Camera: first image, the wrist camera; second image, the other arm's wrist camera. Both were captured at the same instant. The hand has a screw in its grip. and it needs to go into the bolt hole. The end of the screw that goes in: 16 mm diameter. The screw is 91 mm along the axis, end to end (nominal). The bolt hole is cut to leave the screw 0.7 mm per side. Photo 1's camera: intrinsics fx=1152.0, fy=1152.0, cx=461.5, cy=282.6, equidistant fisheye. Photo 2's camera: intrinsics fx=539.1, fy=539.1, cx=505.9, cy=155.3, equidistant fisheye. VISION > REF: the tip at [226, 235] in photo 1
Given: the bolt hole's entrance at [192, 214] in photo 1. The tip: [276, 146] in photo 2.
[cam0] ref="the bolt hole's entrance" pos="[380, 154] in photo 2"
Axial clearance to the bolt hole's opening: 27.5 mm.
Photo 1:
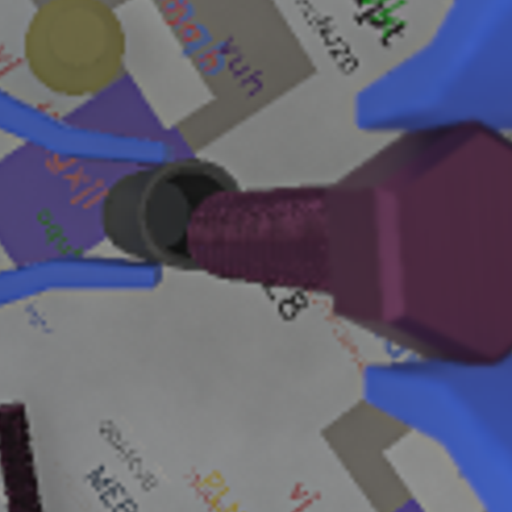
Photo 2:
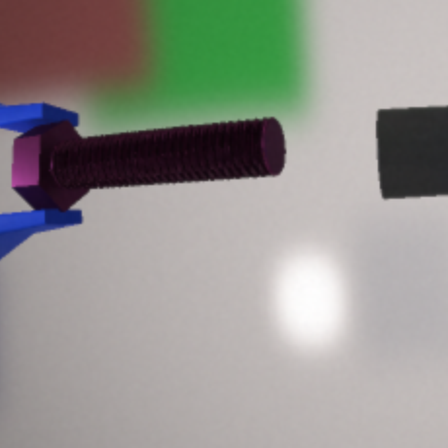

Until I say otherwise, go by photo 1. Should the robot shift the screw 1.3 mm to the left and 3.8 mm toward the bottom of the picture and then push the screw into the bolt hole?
Not yet. That move goes the wrong way. Swing the screw's rear end 6.3° to the left, pivoting on its tip. Shift the screw 1.3 mm to the left and 3.8 mm toward the top of the picture. Then push it straight in.
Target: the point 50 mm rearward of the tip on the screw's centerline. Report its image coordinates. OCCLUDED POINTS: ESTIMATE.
[337, 239]
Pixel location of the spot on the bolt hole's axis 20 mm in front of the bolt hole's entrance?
[211, 214]
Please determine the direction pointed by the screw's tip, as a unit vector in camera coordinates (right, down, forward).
[-0.50, -0.05, 0.87]
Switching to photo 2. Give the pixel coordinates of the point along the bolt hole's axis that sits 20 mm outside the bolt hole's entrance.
[303, 158]
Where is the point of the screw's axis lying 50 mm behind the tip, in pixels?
[125, 159]
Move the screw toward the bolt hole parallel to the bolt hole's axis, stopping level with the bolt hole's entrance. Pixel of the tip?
[379, 140]
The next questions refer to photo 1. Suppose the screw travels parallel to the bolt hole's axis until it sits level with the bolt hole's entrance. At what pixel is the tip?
[198, 233]
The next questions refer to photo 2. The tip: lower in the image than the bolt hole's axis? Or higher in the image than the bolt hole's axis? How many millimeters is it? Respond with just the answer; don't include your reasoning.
Higher, 3.6 mm
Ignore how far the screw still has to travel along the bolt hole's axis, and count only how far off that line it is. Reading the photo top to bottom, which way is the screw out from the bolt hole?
Toward the top
